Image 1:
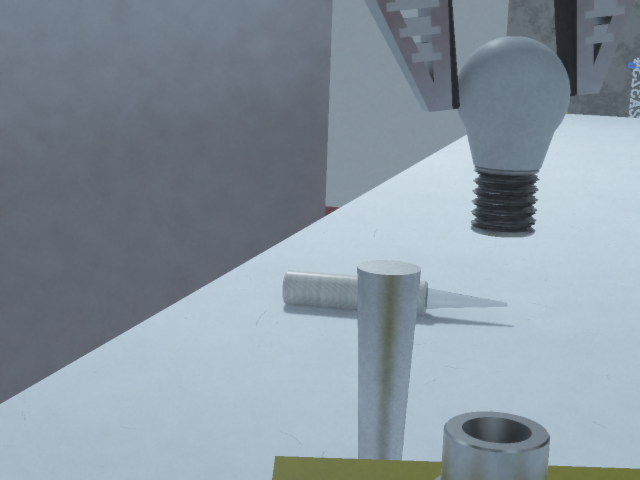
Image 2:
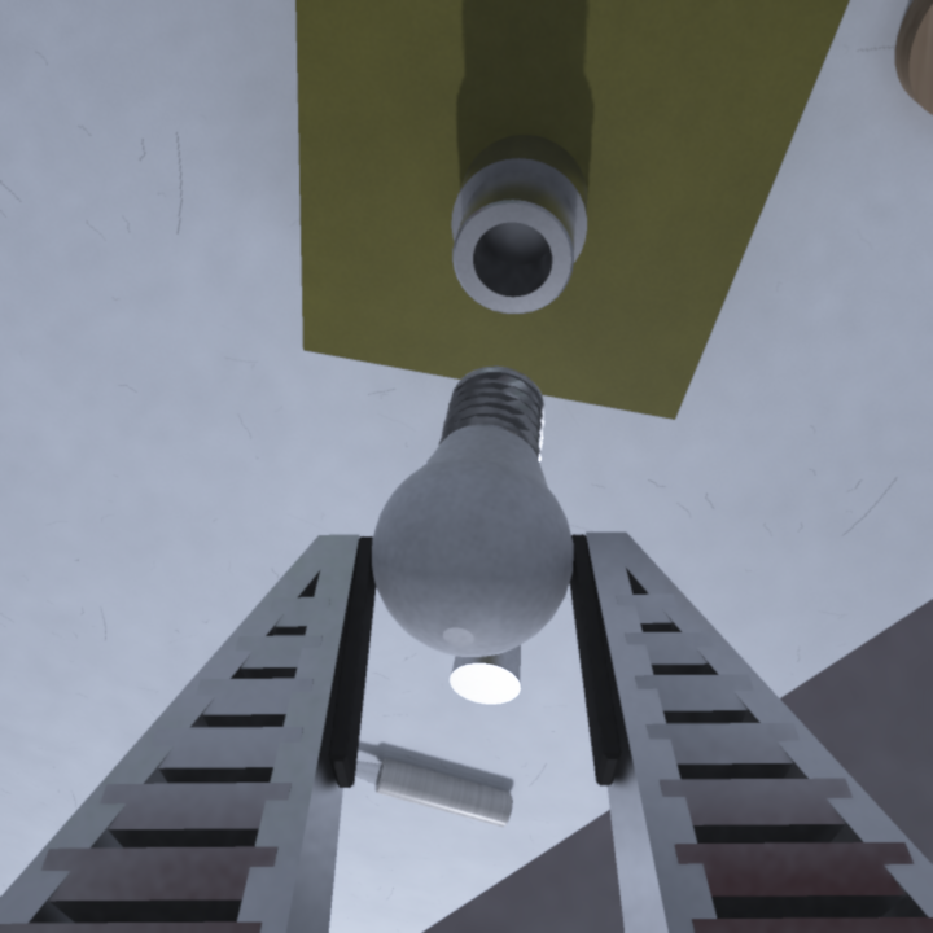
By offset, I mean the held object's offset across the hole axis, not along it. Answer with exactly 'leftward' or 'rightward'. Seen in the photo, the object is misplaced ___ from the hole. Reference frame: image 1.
leftward
